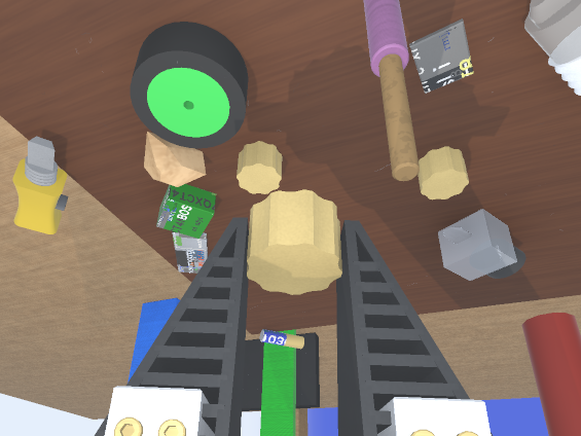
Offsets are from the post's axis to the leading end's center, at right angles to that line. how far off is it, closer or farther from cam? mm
farther, 13.3 mm

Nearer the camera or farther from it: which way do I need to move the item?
Nearer the camera.

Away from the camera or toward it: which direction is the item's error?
Away from the camera.

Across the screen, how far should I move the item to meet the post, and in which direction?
29.3 mm to the right

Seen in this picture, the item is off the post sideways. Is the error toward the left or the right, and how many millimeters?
Toward the left, 29.3 mm

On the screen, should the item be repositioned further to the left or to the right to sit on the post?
It should be repositioned further to the right.

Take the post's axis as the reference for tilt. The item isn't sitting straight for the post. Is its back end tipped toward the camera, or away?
Toward
